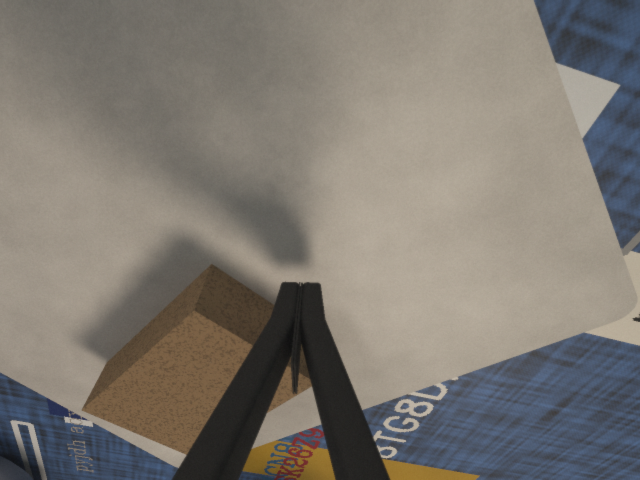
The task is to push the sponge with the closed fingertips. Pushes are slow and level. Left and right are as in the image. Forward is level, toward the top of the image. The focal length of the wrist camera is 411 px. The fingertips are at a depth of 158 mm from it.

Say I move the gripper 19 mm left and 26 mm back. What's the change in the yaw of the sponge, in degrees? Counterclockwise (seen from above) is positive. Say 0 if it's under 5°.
0

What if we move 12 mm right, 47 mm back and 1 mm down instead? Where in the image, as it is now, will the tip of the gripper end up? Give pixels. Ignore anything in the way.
(330, 371)
